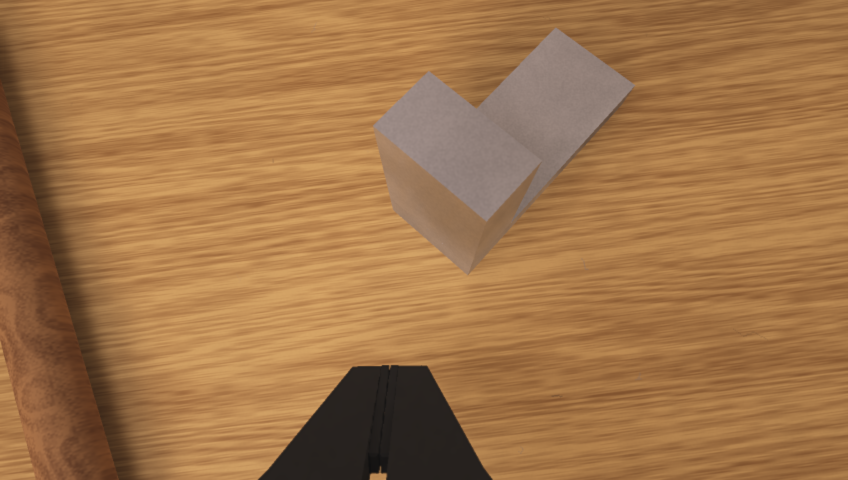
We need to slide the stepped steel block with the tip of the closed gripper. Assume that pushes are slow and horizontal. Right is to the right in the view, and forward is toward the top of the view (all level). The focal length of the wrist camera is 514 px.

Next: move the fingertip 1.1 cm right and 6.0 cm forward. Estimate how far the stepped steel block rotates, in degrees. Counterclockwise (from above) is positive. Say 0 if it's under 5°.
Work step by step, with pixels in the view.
The push goes from (390, 372) to (435, 139).
In the view, it goes mostly up.
The center of mass is at (488, 161). Projected to the push's height, it's at (501, 112).
The push's line passes left of the center of mass.
Pushing up, left of the center of mass, turns it clockwise.
Answer: -8
